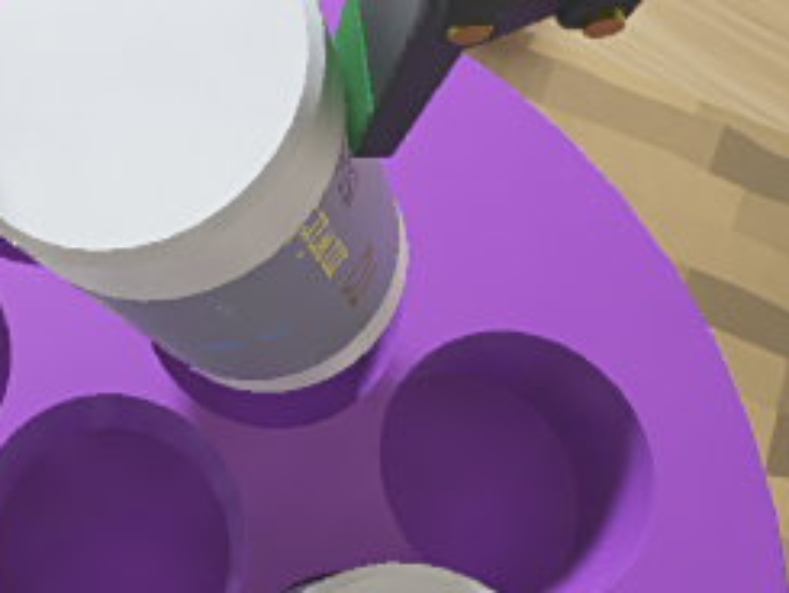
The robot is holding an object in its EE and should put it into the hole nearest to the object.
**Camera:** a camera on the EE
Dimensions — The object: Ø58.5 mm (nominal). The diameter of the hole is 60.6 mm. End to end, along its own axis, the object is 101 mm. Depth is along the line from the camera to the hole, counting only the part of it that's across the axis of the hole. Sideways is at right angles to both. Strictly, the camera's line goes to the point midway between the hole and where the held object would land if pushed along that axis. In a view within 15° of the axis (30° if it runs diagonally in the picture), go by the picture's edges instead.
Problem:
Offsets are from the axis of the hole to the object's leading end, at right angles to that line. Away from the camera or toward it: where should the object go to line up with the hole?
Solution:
Toward it
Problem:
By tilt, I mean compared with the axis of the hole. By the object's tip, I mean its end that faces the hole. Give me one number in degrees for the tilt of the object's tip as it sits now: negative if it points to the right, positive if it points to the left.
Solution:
-17°
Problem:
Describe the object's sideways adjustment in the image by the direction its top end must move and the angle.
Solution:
Right, 17°
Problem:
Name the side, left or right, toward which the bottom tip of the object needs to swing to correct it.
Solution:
left
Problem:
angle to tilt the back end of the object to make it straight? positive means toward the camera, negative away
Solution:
-8°
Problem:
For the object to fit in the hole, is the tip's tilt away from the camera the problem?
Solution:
Yes
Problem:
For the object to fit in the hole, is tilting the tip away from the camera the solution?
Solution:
No
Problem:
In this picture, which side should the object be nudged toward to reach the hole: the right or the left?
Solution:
It should be nudged toward the right.
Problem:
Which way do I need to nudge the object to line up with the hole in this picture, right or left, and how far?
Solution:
Right, 3.1 mm
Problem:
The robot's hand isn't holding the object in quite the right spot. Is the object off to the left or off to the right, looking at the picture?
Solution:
It's off to the left.
